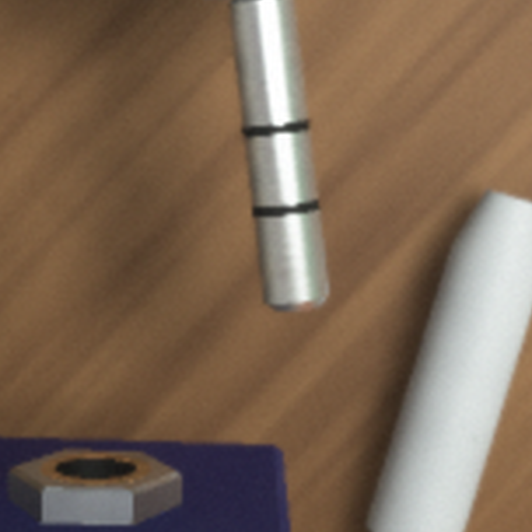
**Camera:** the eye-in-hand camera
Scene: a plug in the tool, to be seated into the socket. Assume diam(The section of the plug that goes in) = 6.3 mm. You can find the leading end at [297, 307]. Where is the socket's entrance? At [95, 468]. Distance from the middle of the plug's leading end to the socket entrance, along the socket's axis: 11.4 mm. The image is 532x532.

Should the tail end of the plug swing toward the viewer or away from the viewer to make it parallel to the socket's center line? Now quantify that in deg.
0°
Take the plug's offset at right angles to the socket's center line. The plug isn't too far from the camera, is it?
Yes, it is.
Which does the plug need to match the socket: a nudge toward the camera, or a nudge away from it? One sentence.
It needs a nudge toward the camera.
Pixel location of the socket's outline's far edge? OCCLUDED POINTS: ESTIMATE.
[99, 457]
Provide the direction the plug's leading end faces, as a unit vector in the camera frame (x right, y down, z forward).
[0.12, 0.99, 0.01]
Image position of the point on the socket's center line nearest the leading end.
[99, 331]
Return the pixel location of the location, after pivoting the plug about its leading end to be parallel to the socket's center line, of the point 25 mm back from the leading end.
[304, 42]
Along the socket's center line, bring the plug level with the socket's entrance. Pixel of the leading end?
[293, 428]
